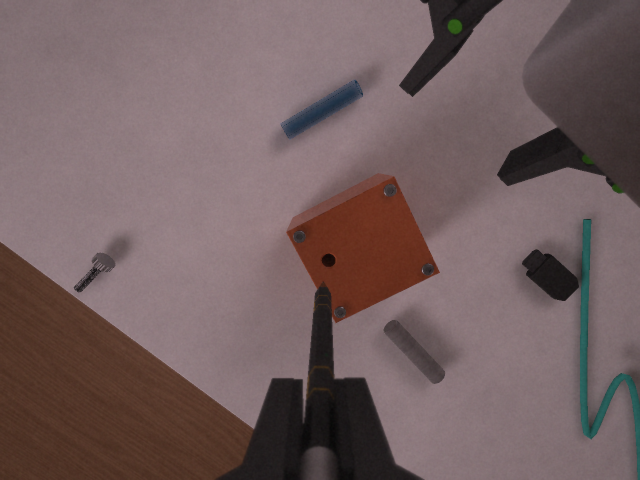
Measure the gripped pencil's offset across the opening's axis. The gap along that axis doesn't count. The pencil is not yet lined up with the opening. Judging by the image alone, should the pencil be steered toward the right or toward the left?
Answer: Toward the right
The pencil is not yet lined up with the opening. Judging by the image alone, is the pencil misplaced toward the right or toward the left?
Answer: Toward the left
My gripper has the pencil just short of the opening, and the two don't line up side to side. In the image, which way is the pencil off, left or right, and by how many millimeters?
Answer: Left, 3.3 mm
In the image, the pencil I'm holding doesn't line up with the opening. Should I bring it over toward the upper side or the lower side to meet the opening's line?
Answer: upper
